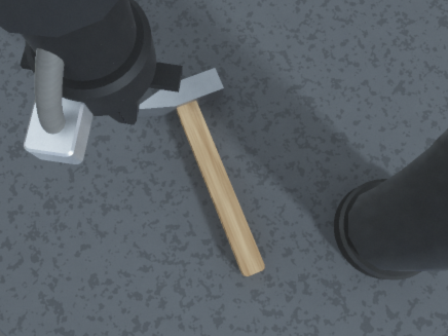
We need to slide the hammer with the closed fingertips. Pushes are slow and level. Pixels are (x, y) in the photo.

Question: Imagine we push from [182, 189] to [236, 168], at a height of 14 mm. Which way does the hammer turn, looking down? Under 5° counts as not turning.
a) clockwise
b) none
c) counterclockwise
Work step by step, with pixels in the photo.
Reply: In the photo, it goes mostly right.
The center of mass is at [189, 104].
The push's line passes below the center of mass.
Pushing right, below the center of mass, turns it counterclockwise.
Answer: c
